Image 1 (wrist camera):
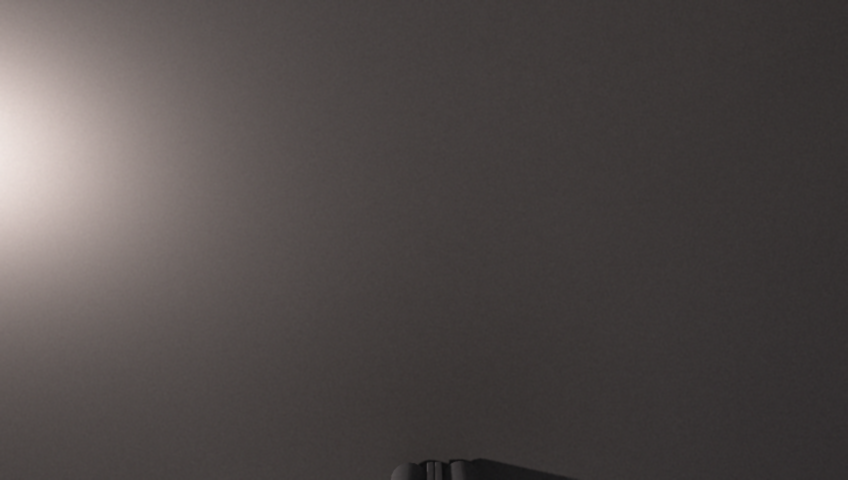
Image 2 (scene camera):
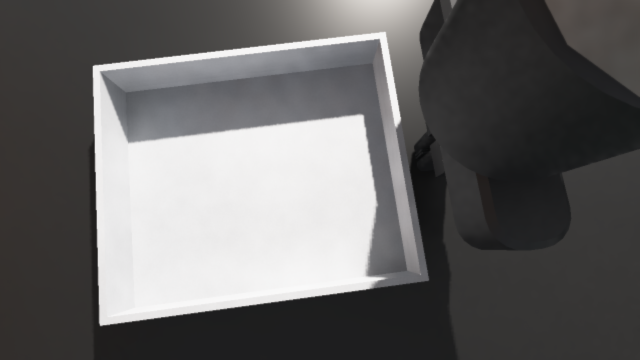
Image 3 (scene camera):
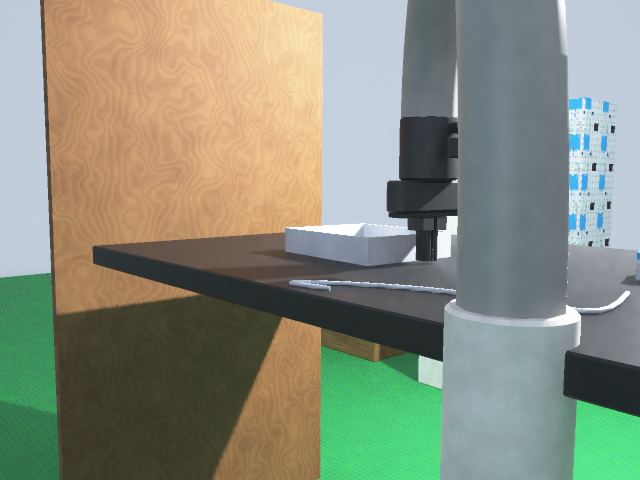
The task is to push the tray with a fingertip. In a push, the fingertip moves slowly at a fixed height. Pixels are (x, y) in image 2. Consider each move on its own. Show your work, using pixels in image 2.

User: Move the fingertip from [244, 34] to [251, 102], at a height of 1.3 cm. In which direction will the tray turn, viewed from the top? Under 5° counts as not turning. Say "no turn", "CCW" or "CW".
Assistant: Center of mass: [259, 176]
The line of the push goes through the center of mass.
That leaves almost no lever to turn it.
Answer: no turn

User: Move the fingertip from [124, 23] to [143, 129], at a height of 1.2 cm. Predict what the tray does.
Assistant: Center of mass: [259, 176]
Looking along the push, its line passes 6.7 cm right of the center of mass.
Pushing on the right turns it counterclockwise.
Answer: It slides, and turns counterclockwise by about 15° (seen from above).

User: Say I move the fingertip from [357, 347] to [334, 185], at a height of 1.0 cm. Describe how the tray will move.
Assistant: Center of mass: [259, 176]
Looking along the push, its line passes 4.8 cm right of the center of mass.
Pushing on the right turns it counterclockwise.
Answer: It slides, and turns counterclockwise by about 20° (seen from above).

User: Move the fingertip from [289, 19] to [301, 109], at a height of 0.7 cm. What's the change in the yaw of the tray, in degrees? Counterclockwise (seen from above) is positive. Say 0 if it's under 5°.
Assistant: Center of mass: [259, 176]
Looking along the push, its line passes 3.3 cm left of the center of mass.
Pushing on the left turns it clockwise.
Answer: -9

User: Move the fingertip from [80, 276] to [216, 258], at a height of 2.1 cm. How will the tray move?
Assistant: Center of mass: [259, 176]
Looking along the push, its line passes 4.9 cm right of the center of mass.
Pushing on the right turns it counterclockwise.
Answer: It slides, and turns counterclockwise by about 15° (seen from above).

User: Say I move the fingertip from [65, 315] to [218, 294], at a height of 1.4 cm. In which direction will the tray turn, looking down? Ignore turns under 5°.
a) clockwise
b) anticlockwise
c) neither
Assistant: Center of mass: [259, 176]
Looking along the push, its line passes 7.1 cm right of the center of mass.
Pushing on the right turns it counterclockwise.
Answer: b
